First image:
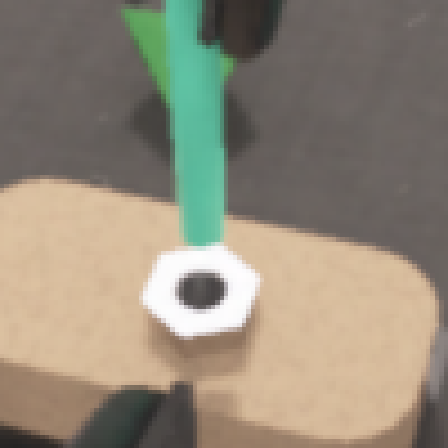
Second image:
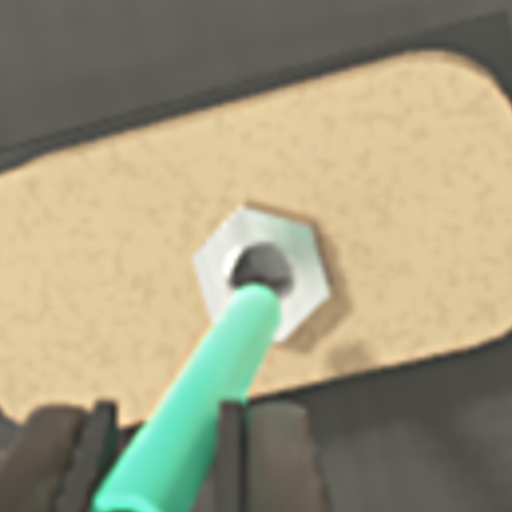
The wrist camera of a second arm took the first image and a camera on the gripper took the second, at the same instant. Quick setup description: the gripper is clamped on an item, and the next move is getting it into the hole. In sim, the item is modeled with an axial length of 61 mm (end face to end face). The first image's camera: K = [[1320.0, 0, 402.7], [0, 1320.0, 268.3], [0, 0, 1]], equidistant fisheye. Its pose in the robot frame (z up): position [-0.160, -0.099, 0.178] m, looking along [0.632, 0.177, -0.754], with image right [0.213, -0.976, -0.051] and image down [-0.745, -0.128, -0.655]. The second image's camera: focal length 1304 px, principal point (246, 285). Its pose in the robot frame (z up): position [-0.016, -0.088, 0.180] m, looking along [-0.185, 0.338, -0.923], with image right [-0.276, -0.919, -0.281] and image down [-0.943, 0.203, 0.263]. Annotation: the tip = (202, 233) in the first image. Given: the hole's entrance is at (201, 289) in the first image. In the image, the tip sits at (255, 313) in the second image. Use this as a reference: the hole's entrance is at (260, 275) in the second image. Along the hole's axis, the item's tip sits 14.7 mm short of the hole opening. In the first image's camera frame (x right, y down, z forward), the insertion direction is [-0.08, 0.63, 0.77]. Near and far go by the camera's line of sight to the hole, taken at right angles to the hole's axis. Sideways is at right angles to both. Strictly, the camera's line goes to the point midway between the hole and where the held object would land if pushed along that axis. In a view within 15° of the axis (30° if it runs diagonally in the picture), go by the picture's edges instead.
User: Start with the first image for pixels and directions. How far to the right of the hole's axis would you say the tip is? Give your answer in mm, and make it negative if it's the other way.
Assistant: 1
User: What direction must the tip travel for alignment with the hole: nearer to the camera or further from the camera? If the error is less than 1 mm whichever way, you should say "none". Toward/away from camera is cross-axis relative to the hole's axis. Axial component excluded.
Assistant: Further
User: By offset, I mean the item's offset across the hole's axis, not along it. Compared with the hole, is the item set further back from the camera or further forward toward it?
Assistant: Further forward
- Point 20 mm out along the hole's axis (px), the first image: (195, 199)
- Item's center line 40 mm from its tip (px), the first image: (192, 11)
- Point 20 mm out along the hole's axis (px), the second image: (233, 317)
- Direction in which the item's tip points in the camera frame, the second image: [0.16, -0.23, 0.96]
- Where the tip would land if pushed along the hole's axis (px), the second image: (273, 283)
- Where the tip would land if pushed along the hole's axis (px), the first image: (206, 297)
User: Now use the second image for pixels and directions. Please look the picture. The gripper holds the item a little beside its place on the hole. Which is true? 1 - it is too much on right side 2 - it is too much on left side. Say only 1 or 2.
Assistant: 1
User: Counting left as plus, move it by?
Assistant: 2 mm
